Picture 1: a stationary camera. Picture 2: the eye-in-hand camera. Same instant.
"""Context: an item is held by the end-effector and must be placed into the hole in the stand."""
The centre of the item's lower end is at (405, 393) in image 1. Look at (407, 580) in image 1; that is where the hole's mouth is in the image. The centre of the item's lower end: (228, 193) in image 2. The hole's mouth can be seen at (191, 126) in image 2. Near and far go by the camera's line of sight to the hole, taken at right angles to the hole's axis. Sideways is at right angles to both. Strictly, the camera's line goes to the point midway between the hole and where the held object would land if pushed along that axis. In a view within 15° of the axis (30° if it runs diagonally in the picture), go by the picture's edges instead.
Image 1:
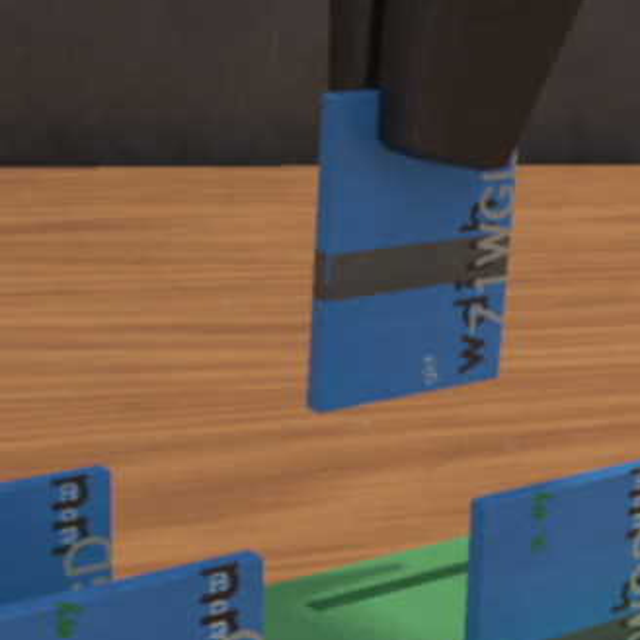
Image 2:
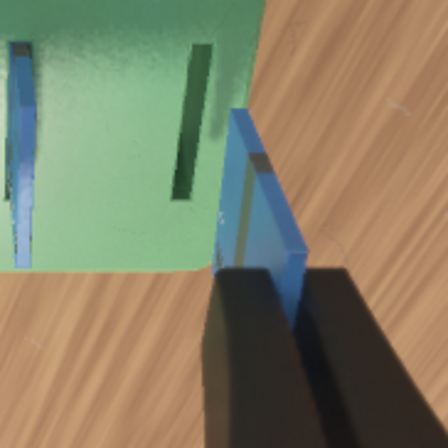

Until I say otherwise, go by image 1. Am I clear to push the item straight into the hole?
Not yet. Tilt the item's tail end 2° away from the camera, pivoting on its leading end. Twist it 3° clockwise, as seen from its tail end. Move the item 1.0 mm right. Then push it straight in.
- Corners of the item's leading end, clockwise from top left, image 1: (305, 408), (485, 373), (497, 378), (318, 414)
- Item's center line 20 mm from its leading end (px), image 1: (418, 207)
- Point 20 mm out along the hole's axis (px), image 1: (415, 402)
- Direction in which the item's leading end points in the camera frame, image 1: [-0.10, 0.95, 0.30]
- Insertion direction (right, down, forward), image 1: [-0.07, 0.96, 0.27]
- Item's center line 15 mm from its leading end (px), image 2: (250, 257)
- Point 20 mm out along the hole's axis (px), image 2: (220, 195)
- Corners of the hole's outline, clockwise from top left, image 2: (192, 44), (213, 45), (190, 200), (171, 200)
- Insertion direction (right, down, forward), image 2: [-0.05, -0.59, 0.81]
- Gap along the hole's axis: 21.0 mm
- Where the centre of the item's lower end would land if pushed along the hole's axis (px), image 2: (196, 121)
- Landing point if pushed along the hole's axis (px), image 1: (398, 579)
